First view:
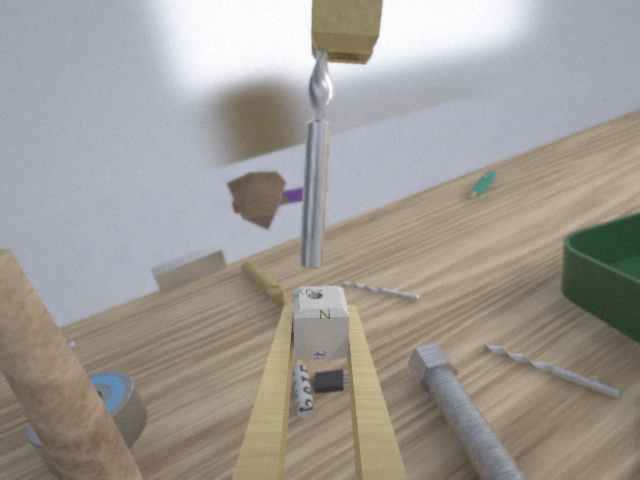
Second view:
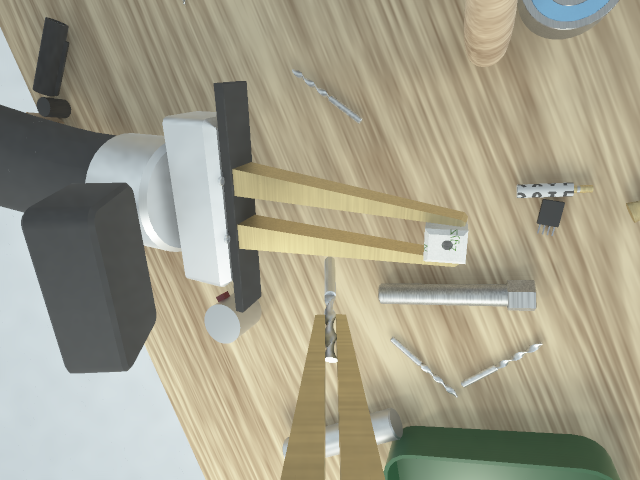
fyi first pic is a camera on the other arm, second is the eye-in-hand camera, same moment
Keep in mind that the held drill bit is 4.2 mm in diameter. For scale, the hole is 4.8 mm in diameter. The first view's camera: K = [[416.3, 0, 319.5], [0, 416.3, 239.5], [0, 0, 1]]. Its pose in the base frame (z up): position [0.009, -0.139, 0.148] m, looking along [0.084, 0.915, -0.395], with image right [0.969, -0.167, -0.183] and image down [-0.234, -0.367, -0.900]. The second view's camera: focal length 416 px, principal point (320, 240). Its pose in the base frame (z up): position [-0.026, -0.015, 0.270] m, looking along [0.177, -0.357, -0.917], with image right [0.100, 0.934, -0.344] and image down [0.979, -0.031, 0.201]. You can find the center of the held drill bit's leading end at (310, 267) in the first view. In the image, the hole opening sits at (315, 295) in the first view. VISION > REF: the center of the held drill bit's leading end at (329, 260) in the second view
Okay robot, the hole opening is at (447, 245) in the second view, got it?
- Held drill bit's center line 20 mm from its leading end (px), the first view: (316, 155)
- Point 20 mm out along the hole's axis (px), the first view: (314, 234)
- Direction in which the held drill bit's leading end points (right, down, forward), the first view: [-0.06, 1.00, 0.07]
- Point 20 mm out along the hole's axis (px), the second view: (446, 264)
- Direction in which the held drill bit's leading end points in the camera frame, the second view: [0.02, -0.45, 0.89]
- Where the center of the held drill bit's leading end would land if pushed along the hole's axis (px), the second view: (345, 234)
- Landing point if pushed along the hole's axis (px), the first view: (312, 399)
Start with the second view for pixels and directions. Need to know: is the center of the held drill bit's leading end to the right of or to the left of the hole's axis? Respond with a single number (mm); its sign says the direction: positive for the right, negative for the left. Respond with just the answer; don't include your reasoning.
-45
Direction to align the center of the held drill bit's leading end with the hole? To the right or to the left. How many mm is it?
45 mm right
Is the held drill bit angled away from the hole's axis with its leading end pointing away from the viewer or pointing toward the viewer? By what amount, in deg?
0.4° toward
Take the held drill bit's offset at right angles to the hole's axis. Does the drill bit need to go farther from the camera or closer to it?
Closer to the camera, by 10 mm.
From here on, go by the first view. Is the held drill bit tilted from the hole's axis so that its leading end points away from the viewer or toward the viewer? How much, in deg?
15.3° toward
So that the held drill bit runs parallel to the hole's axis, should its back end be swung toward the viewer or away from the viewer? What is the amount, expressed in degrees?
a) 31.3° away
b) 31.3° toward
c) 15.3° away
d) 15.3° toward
d
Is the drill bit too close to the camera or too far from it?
Too close
